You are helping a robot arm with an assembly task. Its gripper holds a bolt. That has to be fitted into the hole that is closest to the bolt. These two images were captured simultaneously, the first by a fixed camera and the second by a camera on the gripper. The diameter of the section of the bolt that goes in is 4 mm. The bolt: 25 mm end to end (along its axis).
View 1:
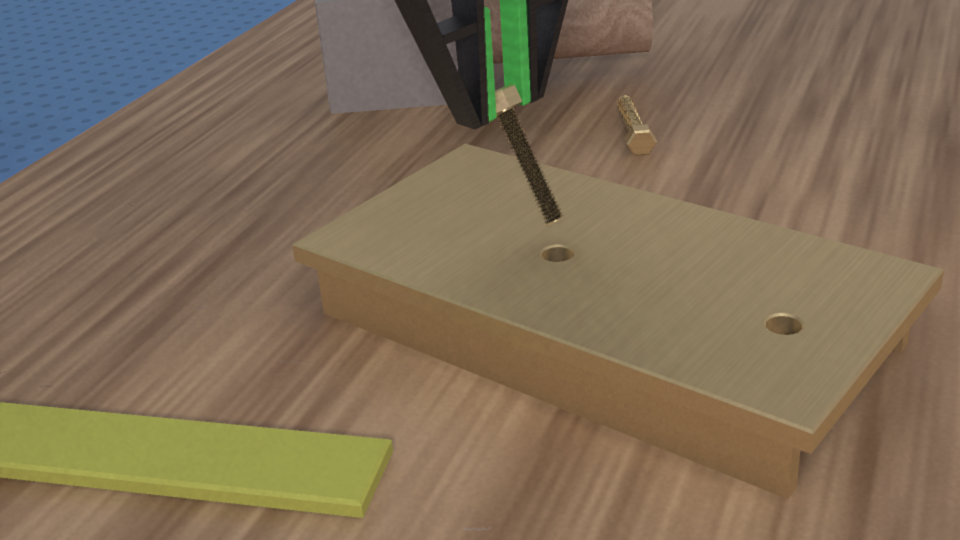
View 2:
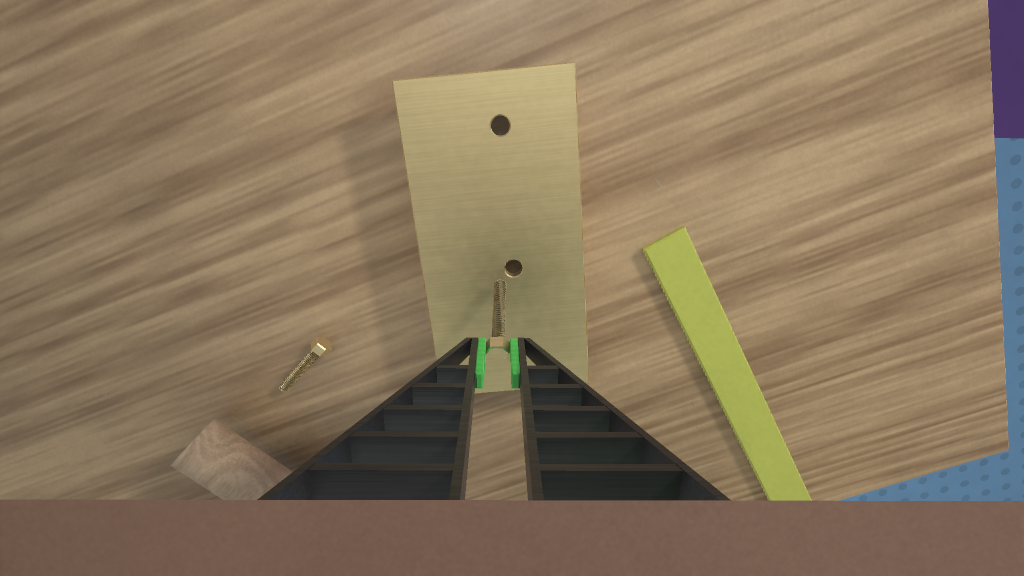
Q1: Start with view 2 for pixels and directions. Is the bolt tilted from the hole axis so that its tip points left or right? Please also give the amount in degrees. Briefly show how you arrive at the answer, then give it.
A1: Tip at (500, 283)
20 mm back along its center line: (498, 337)
If it were straight, that would be at (500, 306)
The difference has a component of 4.0 px left
At about 3.59 px/mm, that's 4.0 / 3.59 = 1.1 mm
Its back end leans asin(1.1 / 20) = 3° that way, so its tip points right
Final answer: 3° right

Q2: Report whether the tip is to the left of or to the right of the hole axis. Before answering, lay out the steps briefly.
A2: Tip at (500, 283), hole at (513, 268)
Gap along the axis ≈ 3.3 mm
Pushed straight in, it lands at (500, 280)
Its miss has a component of 14.0 px left
Scale that way ≈ 3.15 px/mm
Offset = 14.0 / 3.15 = 4.4 mm
Final answer: Left

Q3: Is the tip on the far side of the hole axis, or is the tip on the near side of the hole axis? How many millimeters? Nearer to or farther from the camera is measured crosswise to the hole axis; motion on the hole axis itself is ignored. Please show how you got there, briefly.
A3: View 2: tip at (500, 283), hole at (513, 268)
View 1: tip at (555, 221), hole at (557, 253)
Let g be the gap along the axis, d the offset away from view 2's camera, and s the offset to the right in view 2
s ≈ -4.4 mm
In view 2 it looks 4.2 mm out along the axis: 0.28 g + 0.96 d + 0.05 s = 4.2
In view 1 it looks 5.7 mm out along the axis: 0.87 g + 0.31 d - 0.39 s = 5.7
Solving: g = 3.3 mm, d = 3.6 mm
Final answer: 3.6 mm to the far side

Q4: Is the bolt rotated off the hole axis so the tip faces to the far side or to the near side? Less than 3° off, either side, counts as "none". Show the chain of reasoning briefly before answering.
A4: If it were straight, the bolt would be seen about 18° from end-on
It's seen about 50° from end-on
Its back end leans 50 - 18 = 32° to the far side, so its tip points to the near side
Final answer: Near side
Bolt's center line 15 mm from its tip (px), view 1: (520, 145)
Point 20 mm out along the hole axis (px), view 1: (553, 149)
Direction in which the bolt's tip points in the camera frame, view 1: [0.42, 0.90, 0.08]
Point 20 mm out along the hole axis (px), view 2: (515, 288)
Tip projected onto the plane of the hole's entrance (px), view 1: (556, 237)

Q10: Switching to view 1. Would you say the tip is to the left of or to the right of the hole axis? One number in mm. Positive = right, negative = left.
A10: -0.1

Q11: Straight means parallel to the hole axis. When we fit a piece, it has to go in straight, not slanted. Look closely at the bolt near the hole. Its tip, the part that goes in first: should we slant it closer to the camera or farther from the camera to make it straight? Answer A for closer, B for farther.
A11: B

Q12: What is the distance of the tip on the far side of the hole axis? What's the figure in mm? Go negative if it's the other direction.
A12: 5.8

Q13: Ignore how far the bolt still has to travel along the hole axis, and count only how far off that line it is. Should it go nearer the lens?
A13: Yes
